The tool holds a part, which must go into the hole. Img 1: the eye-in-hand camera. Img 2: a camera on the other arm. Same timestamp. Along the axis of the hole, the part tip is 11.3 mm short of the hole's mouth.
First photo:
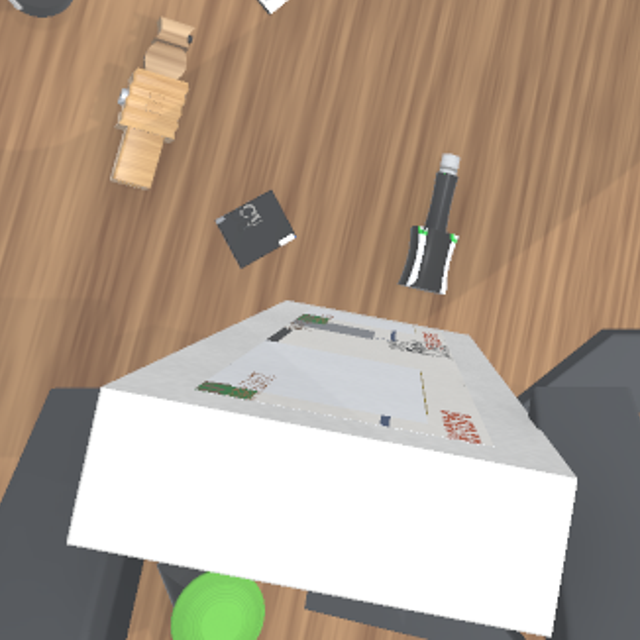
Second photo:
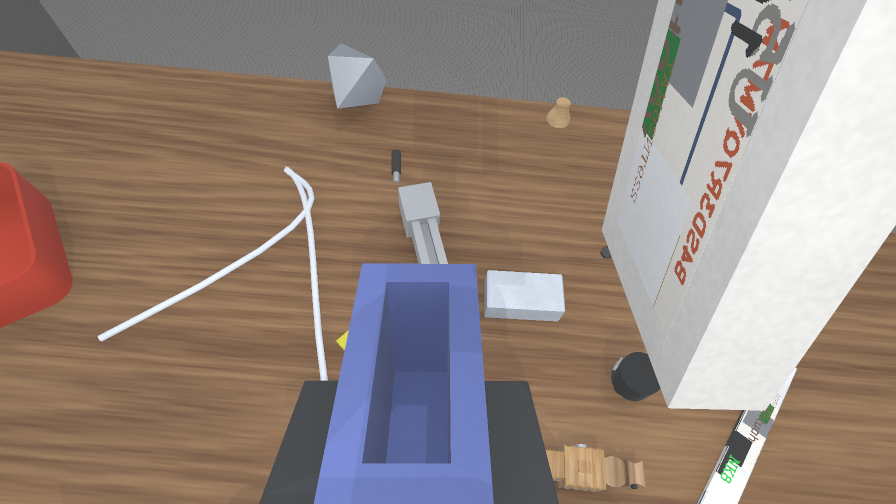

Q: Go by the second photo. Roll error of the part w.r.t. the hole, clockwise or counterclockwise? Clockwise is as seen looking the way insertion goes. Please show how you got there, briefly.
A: Across its tip, its midline runs from (628, 302) to (705, 304)
Matched to the hole, that would run from (628, 303) to (705, 303)
So it's rolled about 2° clockwise
Answer: Clockwise
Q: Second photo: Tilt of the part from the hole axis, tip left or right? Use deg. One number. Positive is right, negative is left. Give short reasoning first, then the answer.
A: Tip at (666, 303)
30 mm back along its center line: (771, 39)
If it were straight, that would be at (776, 40)
The difference has a component of 4.4 px left
At about 13.56 px/mm, that's 4.4 / 13.56 = 0.3 mm
Its tail end leans asin(0.3 / 30) = 1° that way, so its tip points right
Answer: 1
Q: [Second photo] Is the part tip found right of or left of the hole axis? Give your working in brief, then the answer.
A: Tip at (666, 303), hole at (413, 356)
Gap along the axis ≈ 11.3 mm
Pushed straight in, it lands at (642, 363)
Its miss has a component of 226.6 px right
Scale that way ≈ 7.59 px/mm
Offset = 226.6 / 7.59 = 29.9 mm
Answer: Right
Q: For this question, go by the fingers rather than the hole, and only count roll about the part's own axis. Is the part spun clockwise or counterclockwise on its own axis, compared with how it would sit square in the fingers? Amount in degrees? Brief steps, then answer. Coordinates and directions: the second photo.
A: Across its tip, its midline runs from (628, 302) to (705, 304)
Square in the fingers, that would run from (630, 307) to (702, 299)
So it's rolled about 11° clockwise
Answer: 11 degrees clockwise
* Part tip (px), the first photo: (372, 347)
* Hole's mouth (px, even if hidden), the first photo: (338, 527)
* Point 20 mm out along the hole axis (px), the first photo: (330, 566)
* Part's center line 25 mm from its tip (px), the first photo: (366, 367)
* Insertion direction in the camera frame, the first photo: [-0.03, 0.11, 0.99]
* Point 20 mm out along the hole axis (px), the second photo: (407, 239)
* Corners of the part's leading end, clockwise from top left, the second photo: (601, 231), (666, 232), (764, 411), (667, 409)
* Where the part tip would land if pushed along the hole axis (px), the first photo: (373, 340)
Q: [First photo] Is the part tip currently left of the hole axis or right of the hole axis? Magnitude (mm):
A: 5.7 mm right
